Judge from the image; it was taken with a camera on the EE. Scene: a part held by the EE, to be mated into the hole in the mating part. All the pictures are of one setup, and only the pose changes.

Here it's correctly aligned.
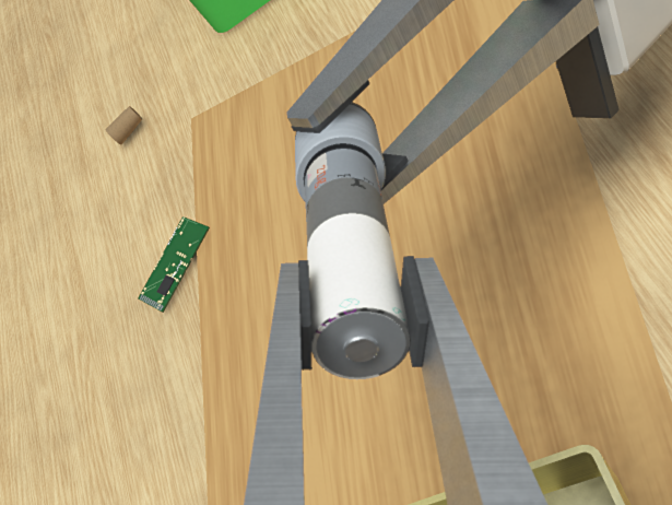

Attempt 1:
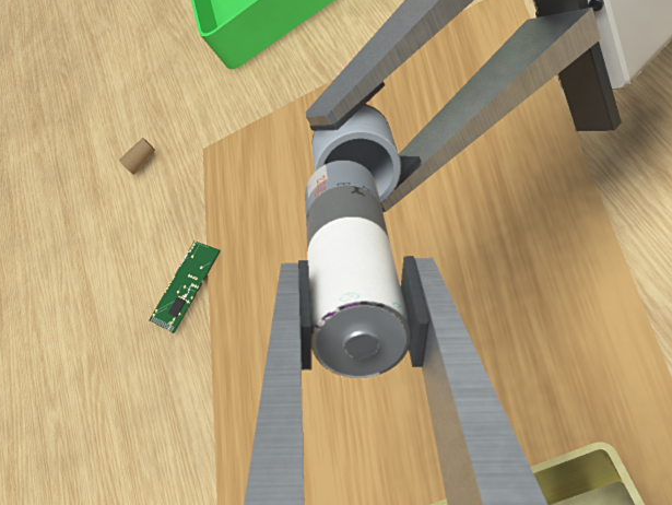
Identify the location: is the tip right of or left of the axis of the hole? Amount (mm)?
6 mm left
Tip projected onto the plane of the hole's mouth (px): (338, 178)
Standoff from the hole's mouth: 11 mm

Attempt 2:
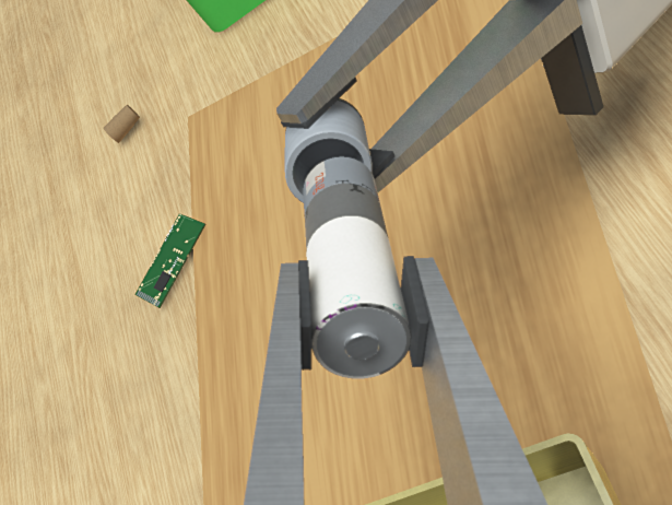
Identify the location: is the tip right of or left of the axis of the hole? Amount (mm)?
3 mm right
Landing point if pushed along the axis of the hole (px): (337, 175)
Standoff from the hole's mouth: 9 mm

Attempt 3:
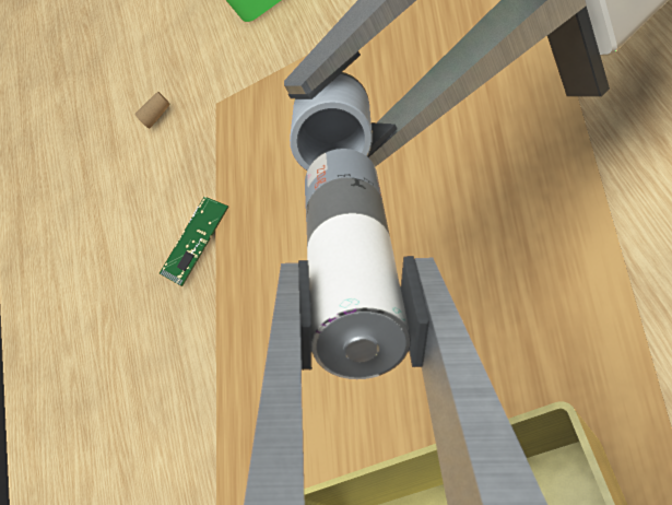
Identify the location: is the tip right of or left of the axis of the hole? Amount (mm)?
3 mm right
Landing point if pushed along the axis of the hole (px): (340, 140)
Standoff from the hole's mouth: 26 mm
